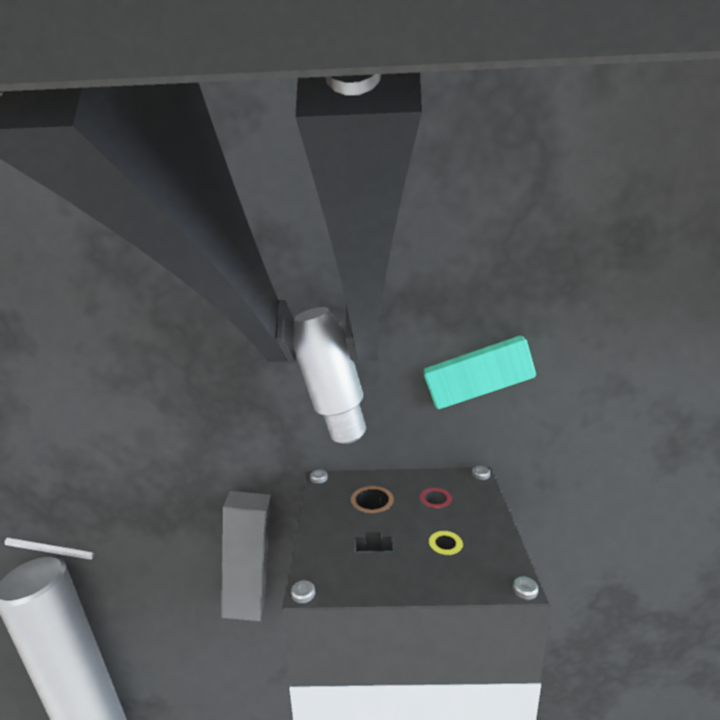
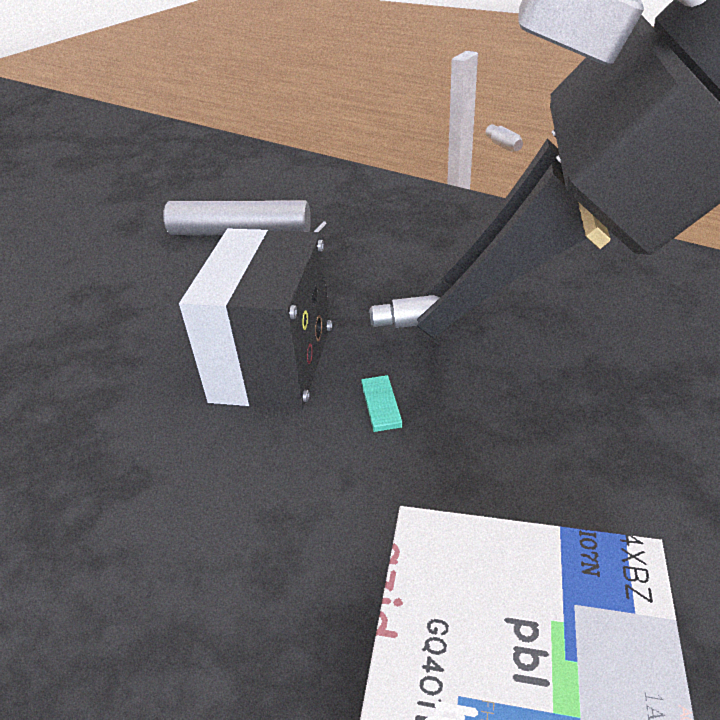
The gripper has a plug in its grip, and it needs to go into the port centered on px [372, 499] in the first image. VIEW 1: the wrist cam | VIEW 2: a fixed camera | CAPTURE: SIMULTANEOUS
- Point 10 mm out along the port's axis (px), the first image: (371, 476)
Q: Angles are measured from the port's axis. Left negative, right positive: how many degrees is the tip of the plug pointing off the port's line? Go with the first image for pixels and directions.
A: 13°
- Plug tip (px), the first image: (349, 436)
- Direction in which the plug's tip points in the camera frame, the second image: [-0.99, 0.11, 0.01]
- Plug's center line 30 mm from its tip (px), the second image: (421, 310)
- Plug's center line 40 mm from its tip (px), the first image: (315, 328)
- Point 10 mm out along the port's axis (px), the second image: (335, 329)
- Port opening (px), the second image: (318, 328)
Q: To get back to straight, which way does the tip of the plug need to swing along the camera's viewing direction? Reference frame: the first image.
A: Toward the camera
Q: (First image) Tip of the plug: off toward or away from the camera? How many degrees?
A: Away, 2°
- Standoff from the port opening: 29.8 mm
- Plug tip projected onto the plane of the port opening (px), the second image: (320, 313)
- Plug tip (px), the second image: (370, 316)
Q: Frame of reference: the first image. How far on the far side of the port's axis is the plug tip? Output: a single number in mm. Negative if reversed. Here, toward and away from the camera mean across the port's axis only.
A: -5.0
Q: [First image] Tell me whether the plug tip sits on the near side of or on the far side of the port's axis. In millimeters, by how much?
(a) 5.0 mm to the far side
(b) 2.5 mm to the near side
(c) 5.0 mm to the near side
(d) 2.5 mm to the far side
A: c
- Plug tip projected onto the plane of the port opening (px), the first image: (352, 508)
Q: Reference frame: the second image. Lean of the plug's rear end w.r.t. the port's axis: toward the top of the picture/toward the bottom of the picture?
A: Up
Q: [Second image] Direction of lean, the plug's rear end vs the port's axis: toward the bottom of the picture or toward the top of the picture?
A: Up
